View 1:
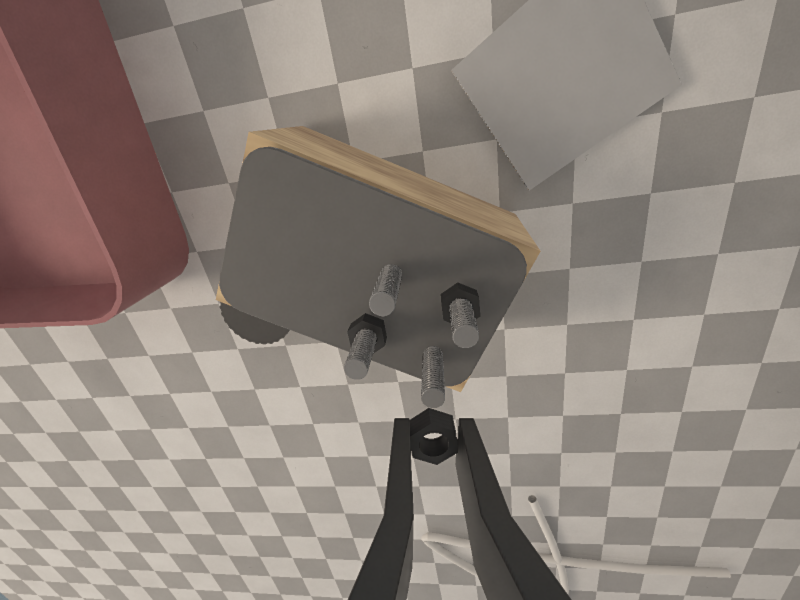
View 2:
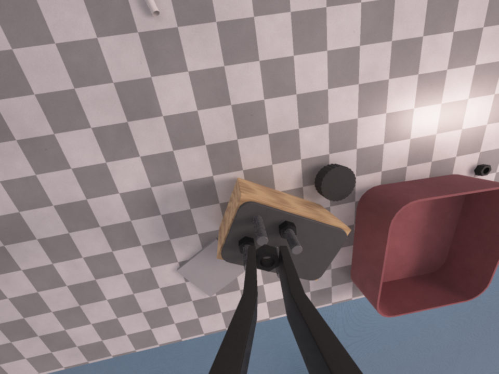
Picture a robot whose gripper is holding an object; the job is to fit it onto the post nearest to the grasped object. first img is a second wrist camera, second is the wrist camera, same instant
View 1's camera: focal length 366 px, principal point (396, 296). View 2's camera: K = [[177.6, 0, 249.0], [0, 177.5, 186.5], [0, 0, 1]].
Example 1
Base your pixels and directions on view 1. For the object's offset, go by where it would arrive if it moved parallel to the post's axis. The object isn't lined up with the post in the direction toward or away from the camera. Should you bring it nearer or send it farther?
Nearer
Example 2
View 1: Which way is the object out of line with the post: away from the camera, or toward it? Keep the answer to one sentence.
It is out of line away from the camera.
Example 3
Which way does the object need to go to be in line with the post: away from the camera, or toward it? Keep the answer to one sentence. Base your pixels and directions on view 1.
It needs to go toward the camera.
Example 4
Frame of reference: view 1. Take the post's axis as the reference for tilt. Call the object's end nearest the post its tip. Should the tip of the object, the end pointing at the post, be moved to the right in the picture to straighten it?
Yes
